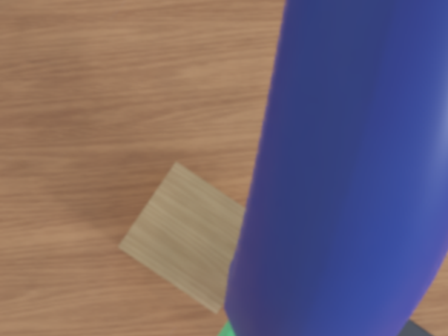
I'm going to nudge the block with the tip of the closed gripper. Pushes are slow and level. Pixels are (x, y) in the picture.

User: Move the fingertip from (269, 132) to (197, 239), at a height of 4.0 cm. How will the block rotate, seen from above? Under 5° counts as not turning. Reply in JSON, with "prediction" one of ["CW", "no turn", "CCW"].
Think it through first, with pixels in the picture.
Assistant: In the picture, it goes mostly down.
The center of mass is at (195, 238).
The push's line passes through the center of mass.
Pushing down, through the center of mass, slides it with almost no turn.
Answer: {"prediction": "no turn"}
